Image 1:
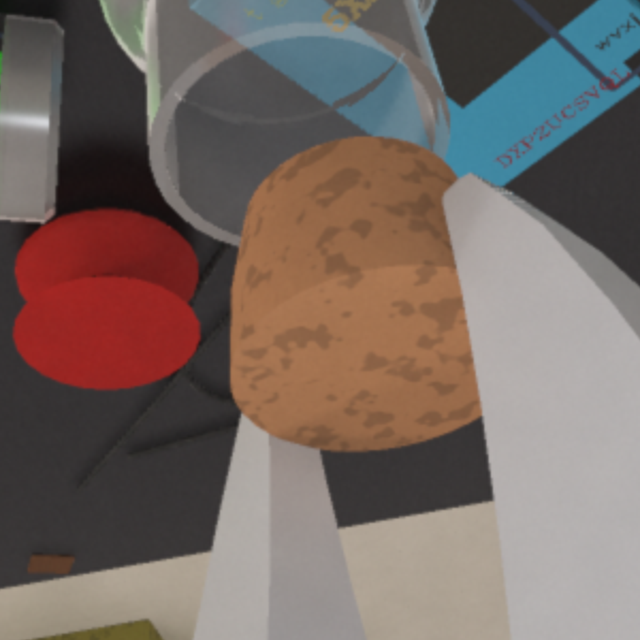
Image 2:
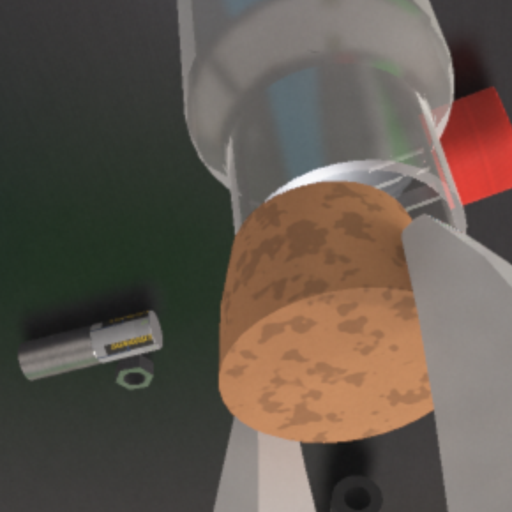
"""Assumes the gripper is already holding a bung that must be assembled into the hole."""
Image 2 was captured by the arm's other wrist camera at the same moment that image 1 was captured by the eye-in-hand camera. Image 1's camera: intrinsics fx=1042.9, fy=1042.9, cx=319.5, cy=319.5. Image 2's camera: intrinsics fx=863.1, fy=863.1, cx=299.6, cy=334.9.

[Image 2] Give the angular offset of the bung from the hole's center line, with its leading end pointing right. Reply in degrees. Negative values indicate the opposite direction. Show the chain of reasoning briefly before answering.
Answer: Leading end at x=323, y=250
20 mm back along its center line: x=345, y=360
If it were straight, that would be at x=344, y=360
The difference has a component of 0.1 px right
At about 7.7 px/mm, that's 0.1 / 7.7 = 0.0 mm
Its back end leans asin(0.0 / 20) = 0° that way
Answer: 0
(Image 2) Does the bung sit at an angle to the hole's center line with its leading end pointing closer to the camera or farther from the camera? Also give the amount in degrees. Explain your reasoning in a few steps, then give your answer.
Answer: Leading end at x=323, y=250
20 mm back along its center line: x=345, y=360
If it were straight, that would be at x=344, y=360
The difference has a component of 0.0 px farther from the camera
At about 4.52 px/mm, that's 0.0 / 4.52 = 0.0 mm
Its back end leans asin(0.0 / 20) = 0° that way
Answer: 0°
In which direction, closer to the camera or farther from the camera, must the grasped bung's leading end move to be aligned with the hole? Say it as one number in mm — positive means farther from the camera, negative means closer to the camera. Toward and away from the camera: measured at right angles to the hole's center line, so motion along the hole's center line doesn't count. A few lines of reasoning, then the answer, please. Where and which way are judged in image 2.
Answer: Image 2: leading end at x=323, y=250, hole at x=353, y=250
Image 1: leading end at x=354, y=220, hole at x=301, y=149
Let g be the gap along the axis, d the offset away from image 2's camera, and s the offset to the right in image 2
s ≈ -4.4 mm
In image 2 it looks -0.9 mm out along the axis: 0.73 g + 0.68 d + 0.02 s = -0.9
In image 1 it looks 9.3 mm out along the axis: 0.68 g - 0.73 d + 0.05 s = 9.3
Solving: g = 5.9 mm, d = -7.5 mm
Answer: 7.5
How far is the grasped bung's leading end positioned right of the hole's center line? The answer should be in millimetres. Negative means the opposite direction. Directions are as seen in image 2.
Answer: -4.4
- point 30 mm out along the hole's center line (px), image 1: x=335, y=352
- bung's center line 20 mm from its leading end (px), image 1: x=381, y=353
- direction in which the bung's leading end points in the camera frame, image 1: [-0.12, -0.78, 0.62]
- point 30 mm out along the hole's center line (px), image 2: x=389, y=410
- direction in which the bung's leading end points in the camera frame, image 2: [-0.12, -0.78, 0.62]
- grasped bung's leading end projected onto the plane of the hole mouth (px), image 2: x=317, y=222
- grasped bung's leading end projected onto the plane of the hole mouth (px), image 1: x=347, y=186
